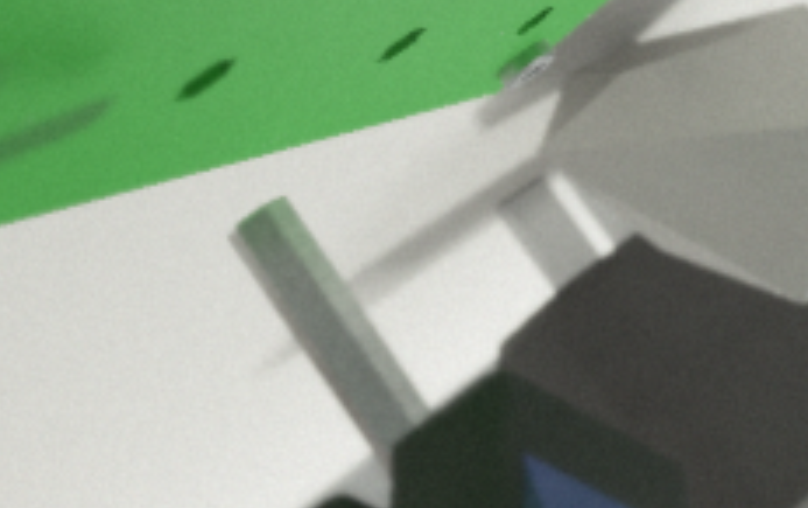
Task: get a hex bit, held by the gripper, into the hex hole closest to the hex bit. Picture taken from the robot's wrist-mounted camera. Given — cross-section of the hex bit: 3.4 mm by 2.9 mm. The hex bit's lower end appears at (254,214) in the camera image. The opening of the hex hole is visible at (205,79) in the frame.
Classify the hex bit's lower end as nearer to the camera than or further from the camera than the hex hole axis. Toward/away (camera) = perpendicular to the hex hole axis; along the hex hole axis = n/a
nearer

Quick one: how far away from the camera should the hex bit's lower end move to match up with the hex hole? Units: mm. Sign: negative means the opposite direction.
3.1

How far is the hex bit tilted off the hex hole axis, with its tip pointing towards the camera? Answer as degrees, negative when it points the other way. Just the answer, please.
1.9
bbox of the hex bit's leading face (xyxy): [225, 194, 283, 235]
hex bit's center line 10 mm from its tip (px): (378,396)
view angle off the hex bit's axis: 81.9 deg
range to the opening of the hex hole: 9.1 cm
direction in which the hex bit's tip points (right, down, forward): [-0.58, -0.80, 0.17]
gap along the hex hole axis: 7.4 mm
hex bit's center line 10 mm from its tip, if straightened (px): (380,394)
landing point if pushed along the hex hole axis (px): (165,87)
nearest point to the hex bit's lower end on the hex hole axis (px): (291,202)
